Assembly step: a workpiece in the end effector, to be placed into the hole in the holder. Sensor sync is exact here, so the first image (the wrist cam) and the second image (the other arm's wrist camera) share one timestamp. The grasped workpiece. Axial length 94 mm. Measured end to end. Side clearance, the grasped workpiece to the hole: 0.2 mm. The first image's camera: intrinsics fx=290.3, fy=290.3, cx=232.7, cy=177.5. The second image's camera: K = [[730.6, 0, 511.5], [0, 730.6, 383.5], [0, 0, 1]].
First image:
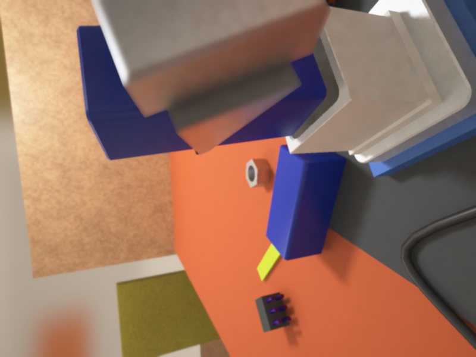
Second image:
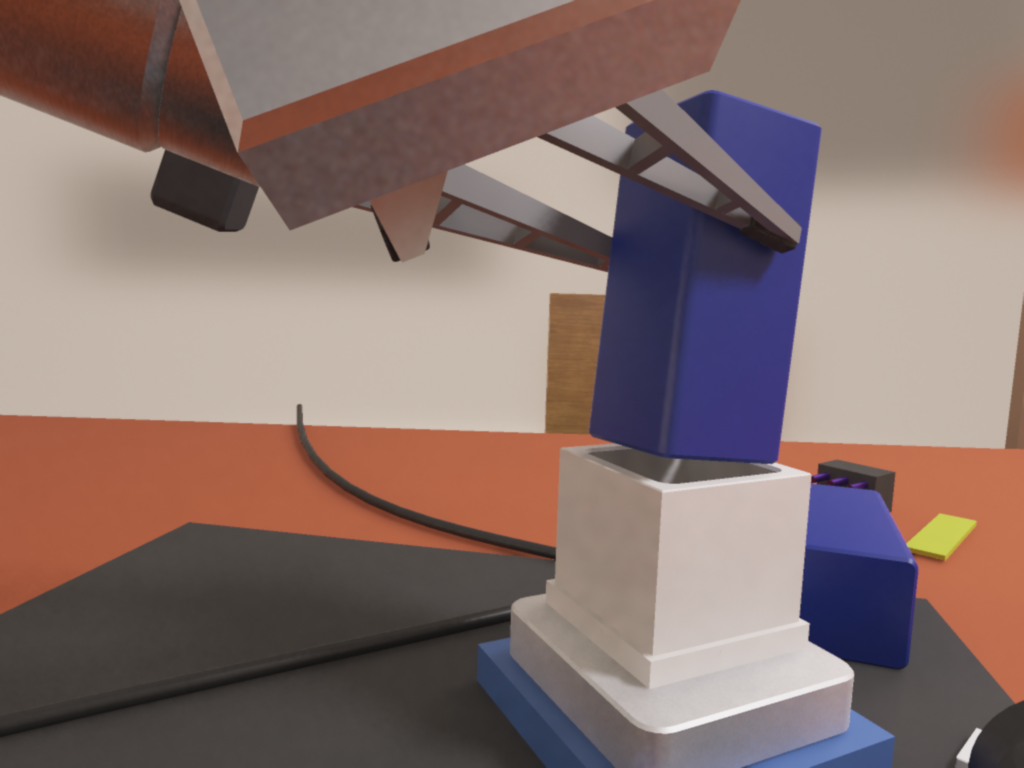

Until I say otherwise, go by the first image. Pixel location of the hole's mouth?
[301, 86]
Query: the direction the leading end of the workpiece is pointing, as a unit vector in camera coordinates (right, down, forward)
[0.95, -0.16, 0.27]
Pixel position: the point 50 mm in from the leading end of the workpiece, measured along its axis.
[198, 91]
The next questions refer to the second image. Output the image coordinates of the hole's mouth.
[679, 459]
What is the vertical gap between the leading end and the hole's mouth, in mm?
3.3 mm
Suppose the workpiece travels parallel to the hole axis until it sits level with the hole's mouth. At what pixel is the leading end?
[678, 460]
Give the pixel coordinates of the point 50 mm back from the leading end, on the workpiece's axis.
[700, 278]
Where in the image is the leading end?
[678, 449]
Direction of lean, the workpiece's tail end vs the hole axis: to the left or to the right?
Right
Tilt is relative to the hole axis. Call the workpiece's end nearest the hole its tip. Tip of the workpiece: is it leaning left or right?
Left.
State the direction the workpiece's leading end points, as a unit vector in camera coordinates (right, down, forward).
[-0.12, 0.99, 0.04]
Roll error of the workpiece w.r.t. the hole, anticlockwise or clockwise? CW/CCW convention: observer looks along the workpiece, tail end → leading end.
Clockwise
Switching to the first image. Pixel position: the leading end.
[296, 83]
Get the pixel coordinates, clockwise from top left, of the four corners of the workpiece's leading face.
[301, 21], [328, 93], [292, 135], [273, 75]
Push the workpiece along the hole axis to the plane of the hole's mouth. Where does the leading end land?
[302, 83]
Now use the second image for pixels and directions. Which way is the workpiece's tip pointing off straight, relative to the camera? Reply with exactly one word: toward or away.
toward
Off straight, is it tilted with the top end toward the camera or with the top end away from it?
Top away
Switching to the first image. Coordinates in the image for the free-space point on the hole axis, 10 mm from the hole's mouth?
[284, 85]
